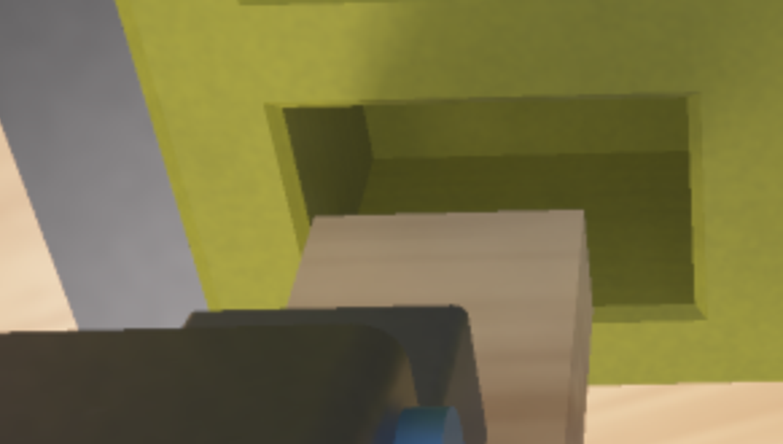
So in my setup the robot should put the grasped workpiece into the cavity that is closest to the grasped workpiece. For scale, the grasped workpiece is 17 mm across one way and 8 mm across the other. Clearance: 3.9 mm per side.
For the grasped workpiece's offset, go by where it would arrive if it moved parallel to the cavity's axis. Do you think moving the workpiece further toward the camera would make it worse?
No

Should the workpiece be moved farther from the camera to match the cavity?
No

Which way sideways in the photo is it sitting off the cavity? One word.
left

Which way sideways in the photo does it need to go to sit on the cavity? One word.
right
